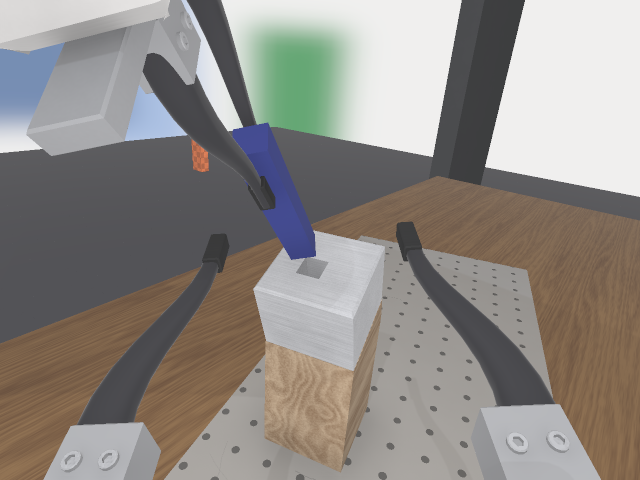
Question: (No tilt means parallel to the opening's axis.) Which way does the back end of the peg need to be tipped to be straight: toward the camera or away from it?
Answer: The back end needs to be tipped away from the camera.
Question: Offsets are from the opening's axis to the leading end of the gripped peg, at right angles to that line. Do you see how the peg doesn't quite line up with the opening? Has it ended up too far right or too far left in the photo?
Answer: It's ended up too far left.
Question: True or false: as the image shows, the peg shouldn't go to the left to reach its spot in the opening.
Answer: True
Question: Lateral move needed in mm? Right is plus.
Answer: 4.2 mm
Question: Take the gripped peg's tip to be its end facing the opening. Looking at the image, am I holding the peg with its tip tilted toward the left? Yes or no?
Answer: No
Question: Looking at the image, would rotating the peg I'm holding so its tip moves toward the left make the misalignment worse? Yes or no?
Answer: No
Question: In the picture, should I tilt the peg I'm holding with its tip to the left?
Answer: Yes
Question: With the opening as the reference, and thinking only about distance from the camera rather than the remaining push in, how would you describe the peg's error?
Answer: Further from the camera than the target
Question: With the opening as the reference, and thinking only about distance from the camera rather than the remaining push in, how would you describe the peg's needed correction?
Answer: Closer to the camera
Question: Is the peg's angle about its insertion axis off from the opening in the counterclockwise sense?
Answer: Yes.
